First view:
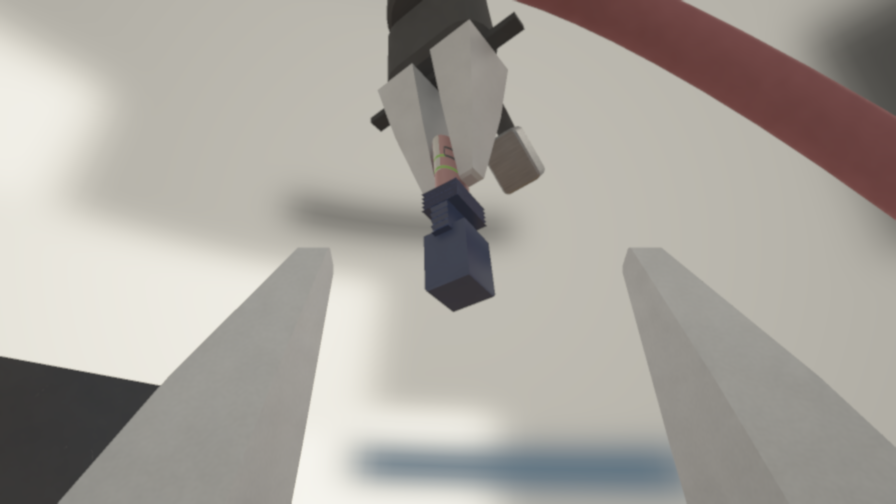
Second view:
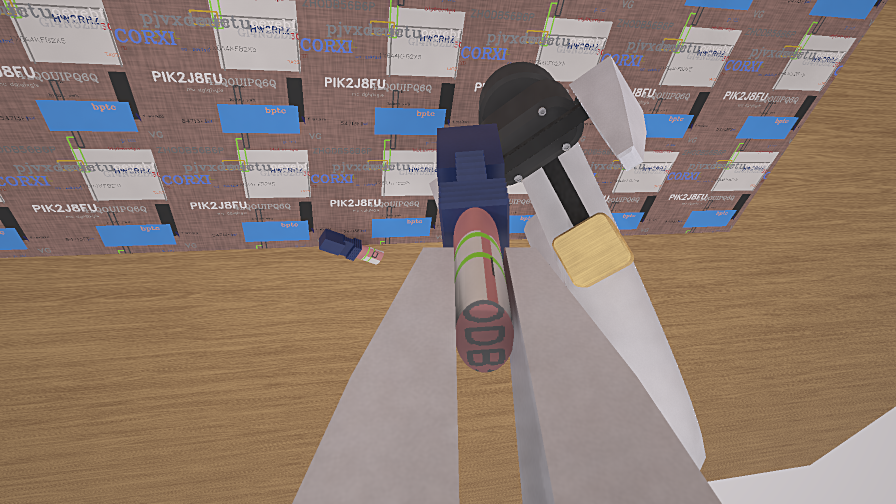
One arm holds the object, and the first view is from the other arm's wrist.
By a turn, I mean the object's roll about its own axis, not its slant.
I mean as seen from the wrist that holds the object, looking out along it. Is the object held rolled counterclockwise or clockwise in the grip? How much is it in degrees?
5° counterclockwise
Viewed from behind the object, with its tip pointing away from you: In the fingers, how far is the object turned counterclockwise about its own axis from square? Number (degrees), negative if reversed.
5
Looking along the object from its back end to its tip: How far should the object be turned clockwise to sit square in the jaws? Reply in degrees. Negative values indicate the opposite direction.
5
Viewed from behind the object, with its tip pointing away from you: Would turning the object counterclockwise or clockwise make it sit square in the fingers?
Clockwise
